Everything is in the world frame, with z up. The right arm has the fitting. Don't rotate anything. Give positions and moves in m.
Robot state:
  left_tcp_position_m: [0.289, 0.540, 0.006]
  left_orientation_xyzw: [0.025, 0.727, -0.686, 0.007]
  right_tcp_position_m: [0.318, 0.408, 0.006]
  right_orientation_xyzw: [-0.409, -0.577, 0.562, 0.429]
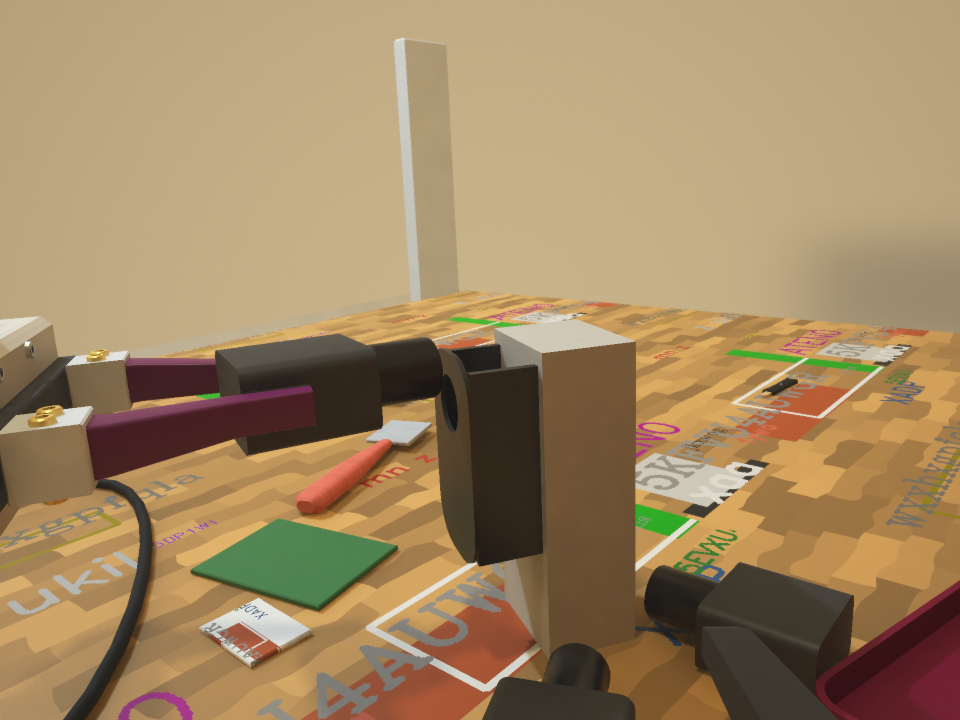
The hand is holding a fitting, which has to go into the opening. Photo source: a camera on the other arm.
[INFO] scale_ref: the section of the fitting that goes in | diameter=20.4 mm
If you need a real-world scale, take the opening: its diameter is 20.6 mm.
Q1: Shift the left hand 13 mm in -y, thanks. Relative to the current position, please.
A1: [0.000, -0.013, 0.000]
